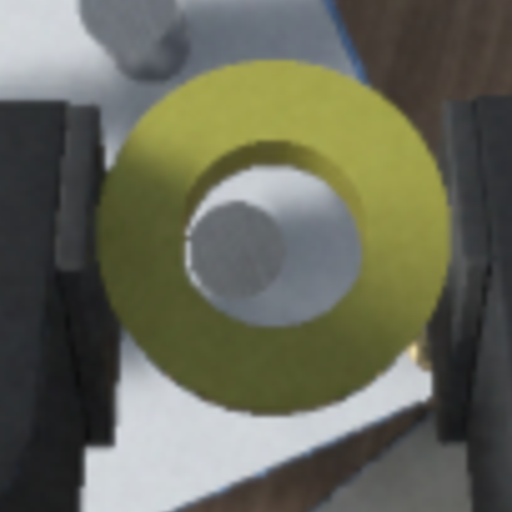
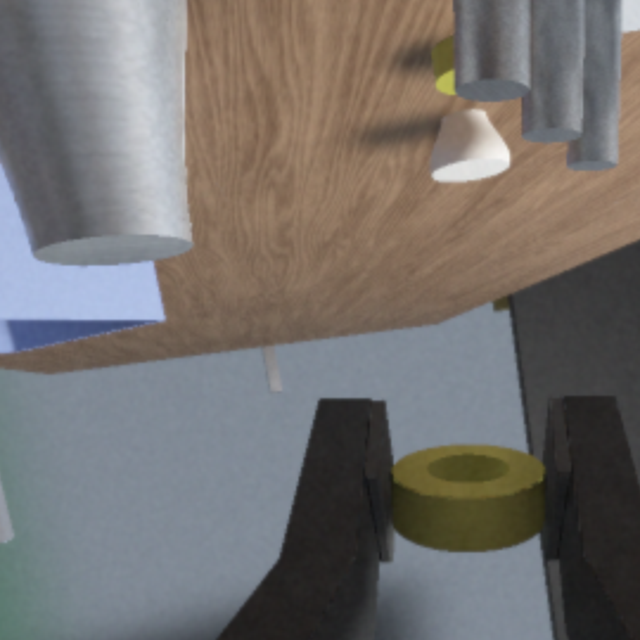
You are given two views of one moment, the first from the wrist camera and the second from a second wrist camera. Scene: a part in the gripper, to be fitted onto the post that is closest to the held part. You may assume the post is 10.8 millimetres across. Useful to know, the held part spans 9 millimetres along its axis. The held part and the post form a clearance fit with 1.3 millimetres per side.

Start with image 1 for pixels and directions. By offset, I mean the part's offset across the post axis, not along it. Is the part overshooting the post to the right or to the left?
right
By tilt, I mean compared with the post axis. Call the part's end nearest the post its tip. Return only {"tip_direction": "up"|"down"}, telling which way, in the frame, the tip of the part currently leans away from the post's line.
{"tip_direction": "down"}
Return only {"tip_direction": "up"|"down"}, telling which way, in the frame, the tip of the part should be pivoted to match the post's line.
{"tip_direction": "up"}
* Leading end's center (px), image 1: (273, 252)
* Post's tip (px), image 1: (236, 250)
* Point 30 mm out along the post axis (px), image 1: (228, 250)
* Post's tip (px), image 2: (491, 91)
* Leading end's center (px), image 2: (468, 467)
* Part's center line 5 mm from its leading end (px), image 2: (468, 496)
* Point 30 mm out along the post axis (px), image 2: (492, 305)
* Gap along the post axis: 55 mm
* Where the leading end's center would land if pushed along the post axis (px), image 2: (463, 91)
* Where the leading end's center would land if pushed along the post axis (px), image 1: (273, 250)
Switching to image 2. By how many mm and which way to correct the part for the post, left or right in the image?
4 mm right
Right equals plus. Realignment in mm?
4 mm
